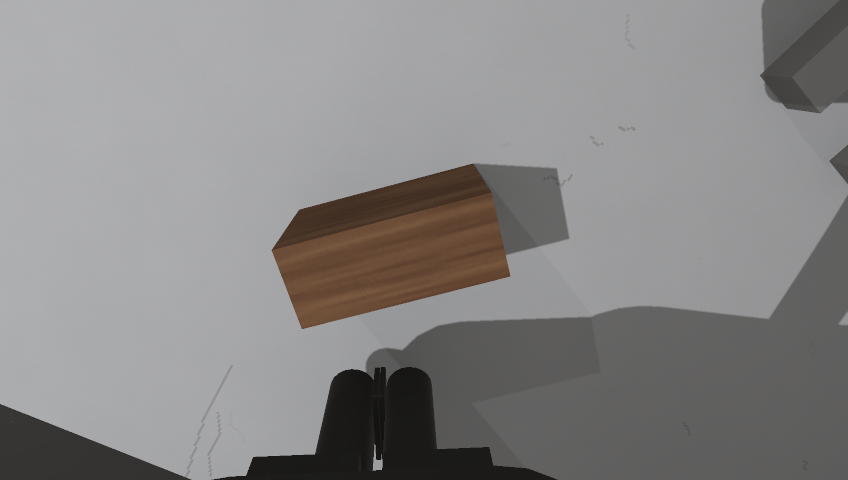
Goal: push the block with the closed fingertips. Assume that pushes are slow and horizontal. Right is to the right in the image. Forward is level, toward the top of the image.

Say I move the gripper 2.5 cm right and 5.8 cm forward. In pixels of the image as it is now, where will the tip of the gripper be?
[470, 206]

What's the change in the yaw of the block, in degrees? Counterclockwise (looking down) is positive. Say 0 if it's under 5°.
22
